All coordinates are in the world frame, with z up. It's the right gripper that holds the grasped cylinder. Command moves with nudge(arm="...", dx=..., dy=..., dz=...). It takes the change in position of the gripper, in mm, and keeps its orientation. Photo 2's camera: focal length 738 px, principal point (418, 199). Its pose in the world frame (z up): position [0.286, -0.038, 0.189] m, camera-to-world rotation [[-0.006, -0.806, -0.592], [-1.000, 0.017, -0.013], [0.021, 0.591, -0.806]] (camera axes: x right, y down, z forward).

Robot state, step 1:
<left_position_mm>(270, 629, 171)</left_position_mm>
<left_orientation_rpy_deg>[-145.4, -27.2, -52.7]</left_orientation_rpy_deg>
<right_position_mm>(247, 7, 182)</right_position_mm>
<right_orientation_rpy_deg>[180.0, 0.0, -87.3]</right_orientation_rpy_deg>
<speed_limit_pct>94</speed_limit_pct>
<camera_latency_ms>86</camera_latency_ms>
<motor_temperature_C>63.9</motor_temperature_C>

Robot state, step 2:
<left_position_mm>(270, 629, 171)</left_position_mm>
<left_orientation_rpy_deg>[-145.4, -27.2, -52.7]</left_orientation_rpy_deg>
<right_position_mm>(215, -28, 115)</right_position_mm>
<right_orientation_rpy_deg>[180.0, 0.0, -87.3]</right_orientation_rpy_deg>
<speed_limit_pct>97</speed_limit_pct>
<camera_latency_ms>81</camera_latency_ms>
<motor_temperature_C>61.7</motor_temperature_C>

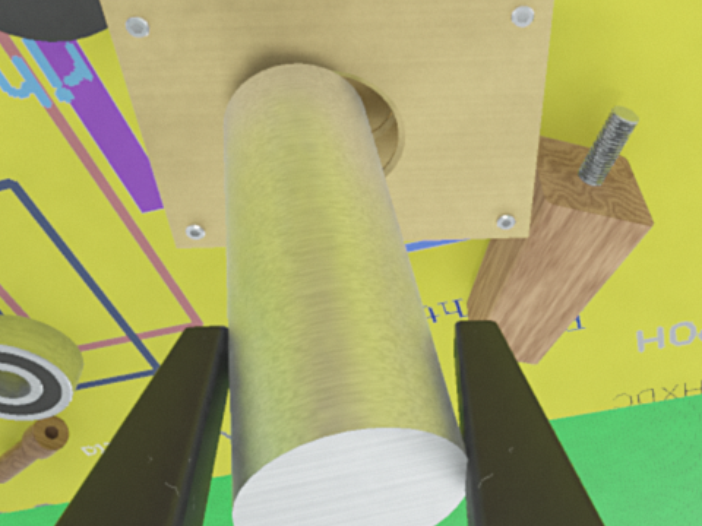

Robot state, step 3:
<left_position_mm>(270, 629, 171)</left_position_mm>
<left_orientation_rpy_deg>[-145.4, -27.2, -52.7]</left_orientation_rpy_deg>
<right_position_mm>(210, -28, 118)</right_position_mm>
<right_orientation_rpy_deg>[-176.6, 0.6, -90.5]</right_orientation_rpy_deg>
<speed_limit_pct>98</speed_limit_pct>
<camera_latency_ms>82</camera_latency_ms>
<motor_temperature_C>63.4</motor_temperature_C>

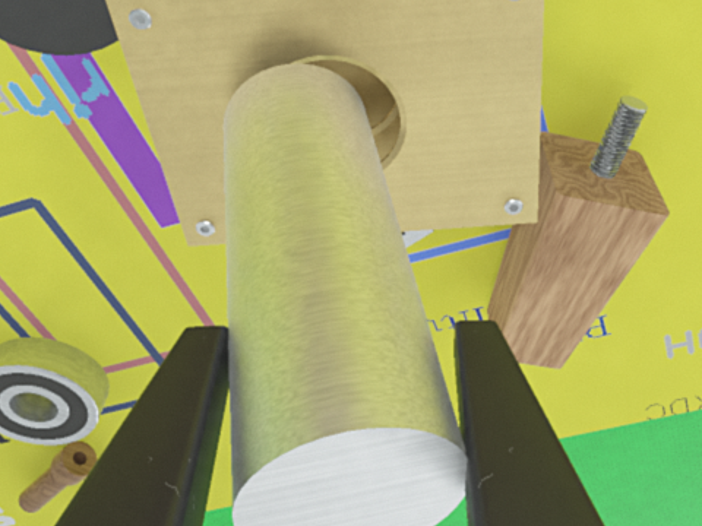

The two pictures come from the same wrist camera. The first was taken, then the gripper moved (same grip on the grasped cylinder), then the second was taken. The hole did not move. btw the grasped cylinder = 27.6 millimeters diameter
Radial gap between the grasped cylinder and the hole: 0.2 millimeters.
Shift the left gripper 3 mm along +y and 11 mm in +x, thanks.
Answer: nudge(arm="left", dx=11, dy=3, dz=0)
